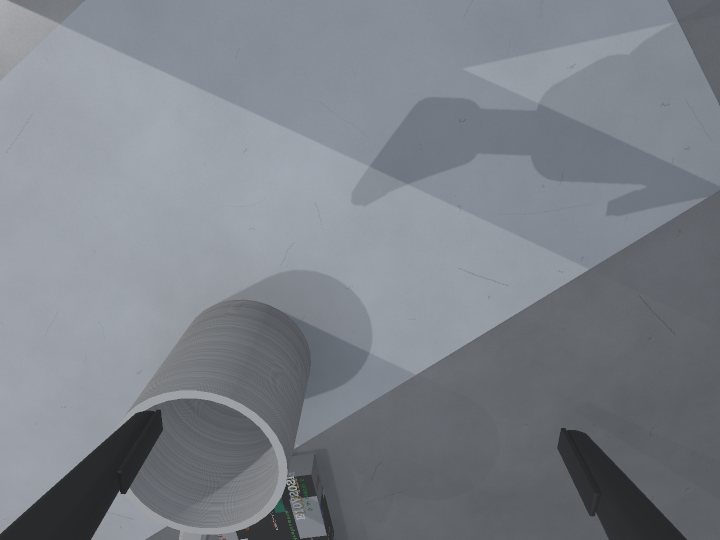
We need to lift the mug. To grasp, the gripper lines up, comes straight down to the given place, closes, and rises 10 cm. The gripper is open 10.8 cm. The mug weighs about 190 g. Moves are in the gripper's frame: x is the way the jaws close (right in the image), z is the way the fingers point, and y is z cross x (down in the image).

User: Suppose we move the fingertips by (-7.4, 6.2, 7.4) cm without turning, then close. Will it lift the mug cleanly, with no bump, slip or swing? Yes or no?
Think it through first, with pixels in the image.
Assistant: Open fingertips: (69, 427) and (313, 438)
Their height above the table: 6.3 cm
Way in: clear.
The fingers overlap it by 2.3 cm from their tips.
Width at the pads: 7.0 cm
Once gripped, the pads press on it head-on.
Weight: about 190 g
Center of mass: (227, 408), 0.6 cm horizontally from the middle of where it's gripped
The pads can hold that.
Answer: Yes
